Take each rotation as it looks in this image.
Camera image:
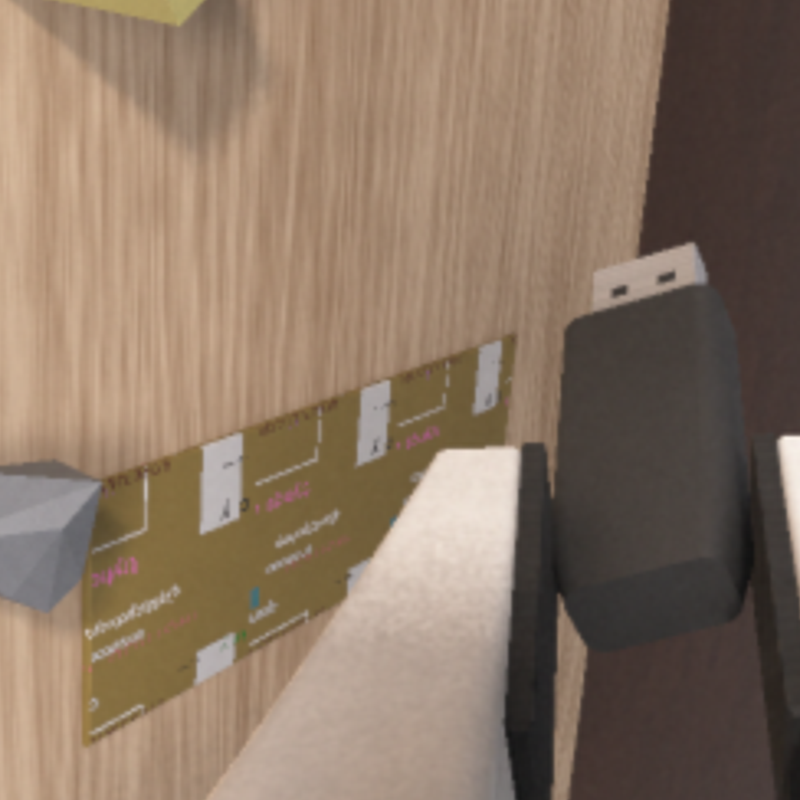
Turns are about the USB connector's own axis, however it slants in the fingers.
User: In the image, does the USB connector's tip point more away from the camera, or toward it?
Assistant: Away
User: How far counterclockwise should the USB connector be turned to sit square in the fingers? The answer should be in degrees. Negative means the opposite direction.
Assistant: -18
